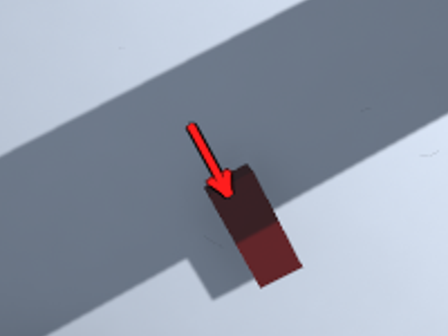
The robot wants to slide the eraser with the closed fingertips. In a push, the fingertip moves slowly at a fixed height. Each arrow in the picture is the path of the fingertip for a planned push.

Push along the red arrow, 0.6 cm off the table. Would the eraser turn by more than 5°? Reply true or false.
false
